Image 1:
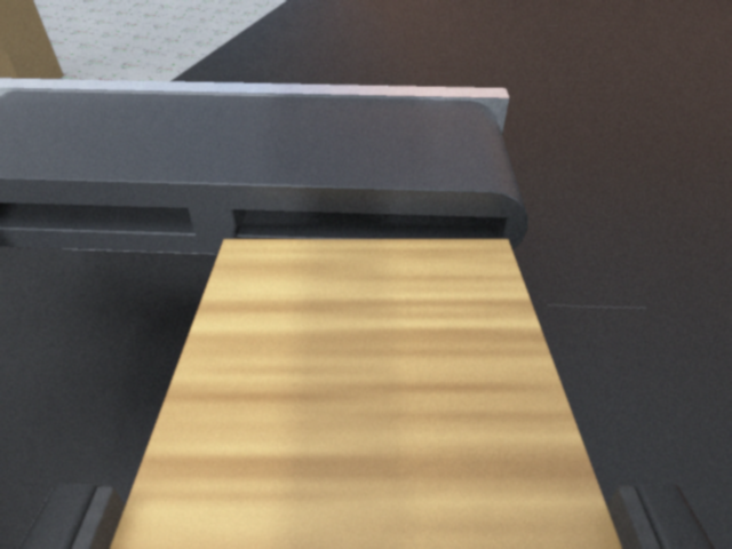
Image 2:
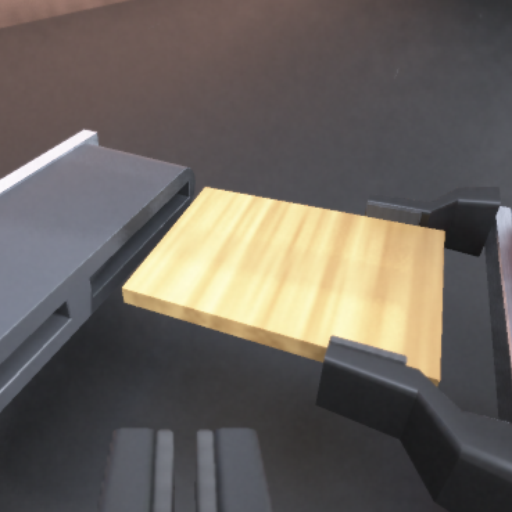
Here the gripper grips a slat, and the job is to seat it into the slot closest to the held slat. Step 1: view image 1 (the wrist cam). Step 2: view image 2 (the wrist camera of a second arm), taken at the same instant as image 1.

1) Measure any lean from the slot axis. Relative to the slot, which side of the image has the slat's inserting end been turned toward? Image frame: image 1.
Left

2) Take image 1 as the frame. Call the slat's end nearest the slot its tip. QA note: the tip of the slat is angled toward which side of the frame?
Left

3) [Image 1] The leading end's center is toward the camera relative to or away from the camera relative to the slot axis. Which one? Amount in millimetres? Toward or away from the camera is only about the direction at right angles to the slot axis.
0.7 mm toward

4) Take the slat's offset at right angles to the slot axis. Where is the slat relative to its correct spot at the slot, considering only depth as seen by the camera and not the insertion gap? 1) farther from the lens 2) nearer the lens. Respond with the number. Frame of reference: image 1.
2

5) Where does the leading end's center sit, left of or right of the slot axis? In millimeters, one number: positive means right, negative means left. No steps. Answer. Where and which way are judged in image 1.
-0.1

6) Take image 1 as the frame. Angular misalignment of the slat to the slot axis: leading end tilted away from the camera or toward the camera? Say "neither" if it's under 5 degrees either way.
neither

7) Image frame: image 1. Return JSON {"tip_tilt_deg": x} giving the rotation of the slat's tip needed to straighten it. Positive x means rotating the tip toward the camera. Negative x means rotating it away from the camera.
{"tip_tilt_deg": 2.5}
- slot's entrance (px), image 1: (368, 227)
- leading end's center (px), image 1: (365, 249)
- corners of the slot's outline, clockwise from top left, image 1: (232, 210), (507, 218), (501, 244), (237, 235)
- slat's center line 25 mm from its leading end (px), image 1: (365, 320)
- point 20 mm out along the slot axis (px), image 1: (364, 278)
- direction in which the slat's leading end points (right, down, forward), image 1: [0.00, -0.64, 0.77]
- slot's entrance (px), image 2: (147, 231)
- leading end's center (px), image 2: (169, 236)
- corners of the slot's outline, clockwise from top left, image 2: (90, 277), (189, 180), (189, 197), (93, 296)
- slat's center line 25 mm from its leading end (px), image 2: (231, 251)
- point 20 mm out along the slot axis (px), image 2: (193, 245)
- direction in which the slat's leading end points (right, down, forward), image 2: [-0.91, -0.21, 0.37]
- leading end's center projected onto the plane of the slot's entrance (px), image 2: (147, 230)
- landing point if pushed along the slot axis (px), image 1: (367, 225)

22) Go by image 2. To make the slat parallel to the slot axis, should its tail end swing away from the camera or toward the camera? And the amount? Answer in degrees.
0.8 degrees toward
